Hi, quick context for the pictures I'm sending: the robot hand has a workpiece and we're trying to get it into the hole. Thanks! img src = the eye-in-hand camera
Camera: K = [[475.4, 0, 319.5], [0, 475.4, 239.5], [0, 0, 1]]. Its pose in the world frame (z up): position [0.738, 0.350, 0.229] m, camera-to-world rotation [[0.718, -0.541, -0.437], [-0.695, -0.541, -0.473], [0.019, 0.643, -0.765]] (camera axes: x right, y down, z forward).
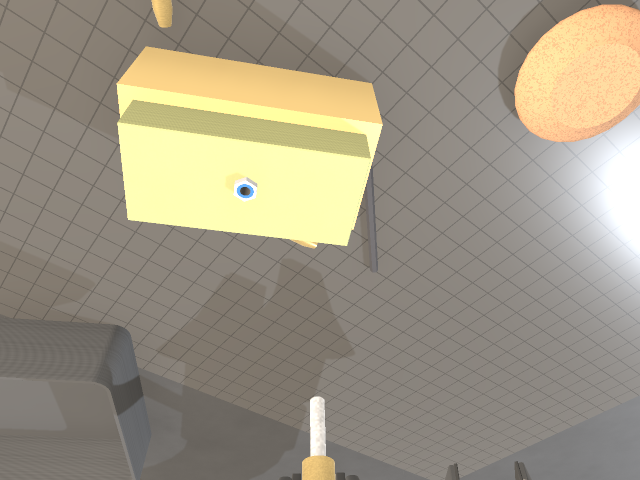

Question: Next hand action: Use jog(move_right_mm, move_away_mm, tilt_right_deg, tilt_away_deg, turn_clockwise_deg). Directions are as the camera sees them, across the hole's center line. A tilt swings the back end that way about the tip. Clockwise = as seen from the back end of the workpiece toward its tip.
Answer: jog(-29.0, -7.4, 0, 0, 0)
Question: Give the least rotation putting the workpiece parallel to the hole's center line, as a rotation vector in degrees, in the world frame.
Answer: [0, 0, 0]
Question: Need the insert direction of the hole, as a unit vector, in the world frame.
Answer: [0.00, 0.00, -1.00]
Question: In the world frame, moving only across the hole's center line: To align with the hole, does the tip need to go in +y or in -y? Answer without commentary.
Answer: +y
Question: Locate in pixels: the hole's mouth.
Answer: [245, 191]
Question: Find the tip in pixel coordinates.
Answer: [317, 398]
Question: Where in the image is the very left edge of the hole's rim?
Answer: [239, 190]
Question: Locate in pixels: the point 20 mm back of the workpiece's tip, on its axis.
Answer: [318, 471]
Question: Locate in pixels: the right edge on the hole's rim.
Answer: [250, 191]
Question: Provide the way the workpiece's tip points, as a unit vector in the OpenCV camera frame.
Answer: [-0.02, -0.64, 0.77]
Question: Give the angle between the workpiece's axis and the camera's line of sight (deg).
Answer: 58.5°
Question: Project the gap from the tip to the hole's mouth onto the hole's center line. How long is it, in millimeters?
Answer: 87.8 mm
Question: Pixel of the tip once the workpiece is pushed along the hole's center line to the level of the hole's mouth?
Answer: [314, 211]
